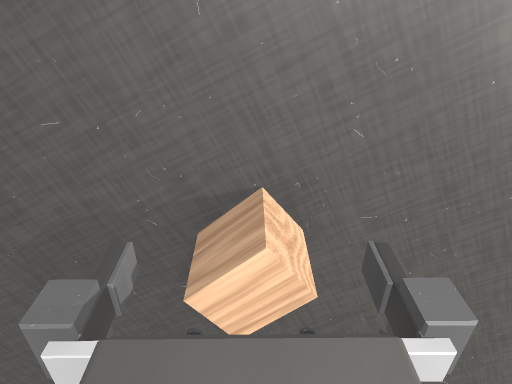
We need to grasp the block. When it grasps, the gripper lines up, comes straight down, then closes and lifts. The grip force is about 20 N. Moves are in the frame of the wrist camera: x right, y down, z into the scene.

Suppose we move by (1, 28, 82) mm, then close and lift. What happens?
It's held firmly, and lifts cleanly.

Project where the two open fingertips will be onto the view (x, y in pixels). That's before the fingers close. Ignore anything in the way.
(179, 273) and (329, 273)

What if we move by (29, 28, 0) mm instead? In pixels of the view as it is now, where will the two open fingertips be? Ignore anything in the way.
(198, 316) and (425, 314)

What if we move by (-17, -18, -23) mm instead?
(72, 221) and (340, 220)

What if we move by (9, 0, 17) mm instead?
(166, 250) and (371, 249)

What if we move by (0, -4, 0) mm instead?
(135, 248) and (363, 247)

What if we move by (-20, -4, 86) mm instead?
(151, 227) and (298, 227)

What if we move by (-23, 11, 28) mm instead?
(111, 267) and (305, 266)

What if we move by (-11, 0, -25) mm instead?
(84, 268) and (356, 267)

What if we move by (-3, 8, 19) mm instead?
(143, 264) and (346, 263)
